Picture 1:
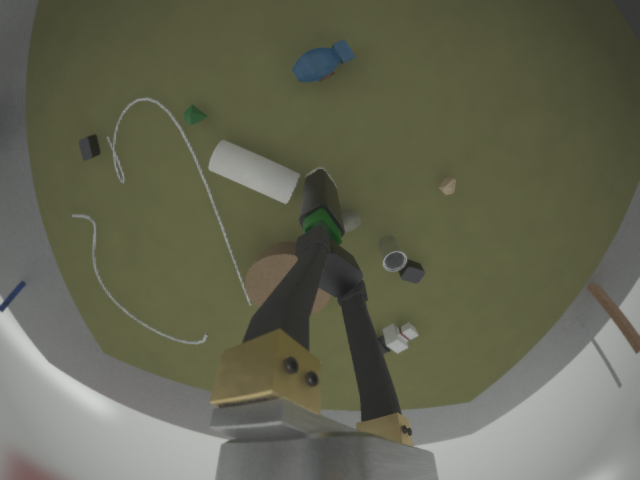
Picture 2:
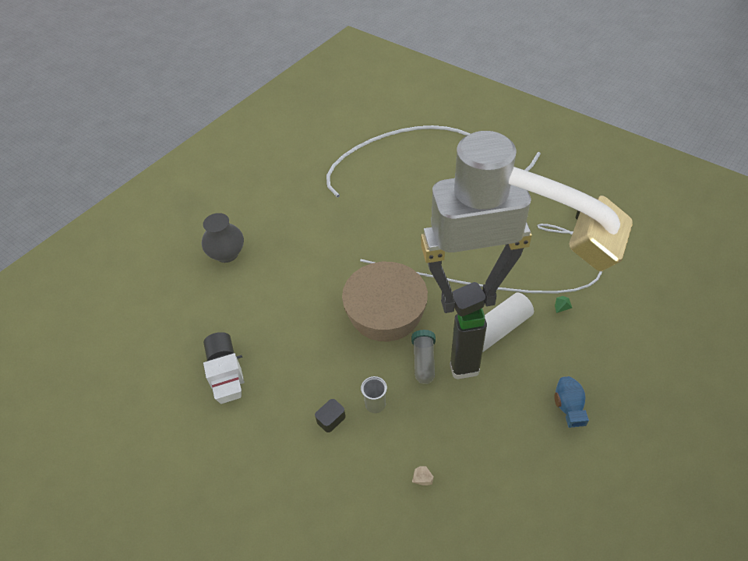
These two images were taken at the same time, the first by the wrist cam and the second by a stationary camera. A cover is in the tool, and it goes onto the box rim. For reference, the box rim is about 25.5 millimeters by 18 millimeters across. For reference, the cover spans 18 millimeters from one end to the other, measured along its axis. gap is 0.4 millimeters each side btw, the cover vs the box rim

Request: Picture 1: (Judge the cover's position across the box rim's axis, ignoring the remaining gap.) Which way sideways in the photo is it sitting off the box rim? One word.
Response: right
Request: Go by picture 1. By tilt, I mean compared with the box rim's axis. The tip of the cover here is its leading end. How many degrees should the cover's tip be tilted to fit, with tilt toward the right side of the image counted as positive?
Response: 10°
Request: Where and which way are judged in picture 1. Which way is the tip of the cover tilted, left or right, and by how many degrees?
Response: Left, 10 degrees
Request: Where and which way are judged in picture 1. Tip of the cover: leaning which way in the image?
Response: Left
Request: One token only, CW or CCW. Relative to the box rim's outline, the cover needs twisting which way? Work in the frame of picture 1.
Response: CW
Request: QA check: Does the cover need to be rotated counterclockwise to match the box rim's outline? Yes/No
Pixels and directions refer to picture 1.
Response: No
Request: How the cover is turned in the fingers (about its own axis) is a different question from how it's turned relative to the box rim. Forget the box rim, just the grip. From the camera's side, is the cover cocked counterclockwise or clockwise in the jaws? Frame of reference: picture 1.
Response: counterclockwise
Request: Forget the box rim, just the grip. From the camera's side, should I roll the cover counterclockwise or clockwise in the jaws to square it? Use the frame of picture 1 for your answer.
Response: clockwise
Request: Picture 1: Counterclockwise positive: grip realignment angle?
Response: -13°
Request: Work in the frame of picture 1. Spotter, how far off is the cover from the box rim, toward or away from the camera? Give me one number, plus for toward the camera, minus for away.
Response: -5 mm
